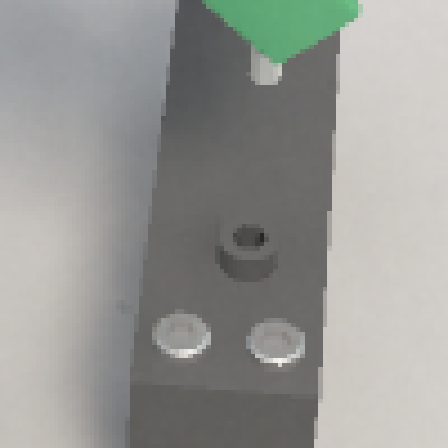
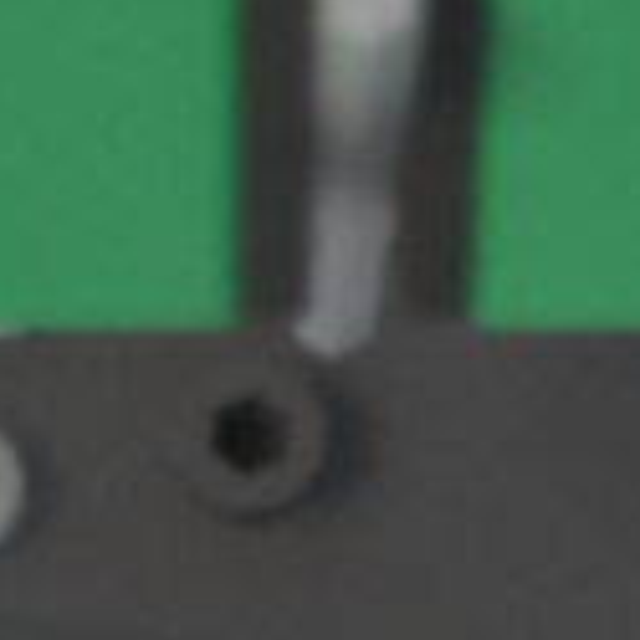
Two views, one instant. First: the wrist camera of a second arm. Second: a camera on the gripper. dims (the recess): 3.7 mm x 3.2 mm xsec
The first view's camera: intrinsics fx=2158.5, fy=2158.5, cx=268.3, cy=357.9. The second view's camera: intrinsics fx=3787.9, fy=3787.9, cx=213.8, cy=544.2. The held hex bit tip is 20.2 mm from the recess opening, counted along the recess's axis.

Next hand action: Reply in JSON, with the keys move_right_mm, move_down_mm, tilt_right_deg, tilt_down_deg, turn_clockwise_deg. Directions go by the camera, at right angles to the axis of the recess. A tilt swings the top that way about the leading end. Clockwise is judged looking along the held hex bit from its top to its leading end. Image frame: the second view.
{"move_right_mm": -2.7, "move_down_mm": -0.8, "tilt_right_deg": 0, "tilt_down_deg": 0, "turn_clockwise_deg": 9}
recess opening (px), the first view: (249, 237)
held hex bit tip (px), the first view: (265, 77)
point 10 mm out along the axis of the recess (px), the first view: (254, 170)
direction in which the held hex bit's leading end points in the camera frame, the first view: [-0.05, 0.61, 0.79]
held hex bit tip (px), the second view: (332, 318)
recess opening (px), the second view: (250, 434)
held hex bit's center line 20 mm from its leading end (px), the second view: (354, 140)
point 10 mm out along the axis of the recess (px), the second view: (253, 371)
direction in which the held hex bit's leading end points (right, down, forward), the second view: [0.00, 0.22, 0.98]
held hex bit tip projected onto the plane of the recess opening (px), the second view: (315, 453)
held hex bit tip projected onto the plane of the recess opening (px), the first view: (254, 217)
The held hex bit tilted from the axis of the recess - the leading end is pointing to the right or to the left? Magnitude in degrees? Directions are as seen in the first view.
Unclear from this view: somewhere between 14° left and 23° right. I'd look again from closer, or from another side.
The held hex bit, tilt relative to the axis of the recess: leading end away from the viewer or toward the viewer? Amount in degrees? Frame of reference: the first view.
Hard to tell from this view: probably between 7° toward and 29° away. A closer look or another angle would help.
